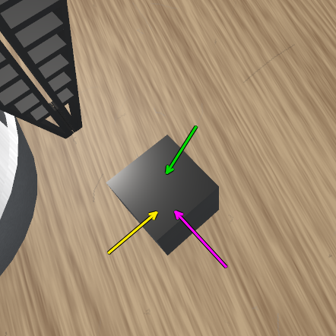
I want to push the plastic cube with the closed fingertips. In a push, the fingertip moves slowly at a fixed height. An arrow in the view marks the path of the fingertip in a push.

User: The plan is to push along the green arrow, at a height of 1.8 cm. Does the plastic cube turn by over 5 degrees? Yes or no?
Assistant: Yes
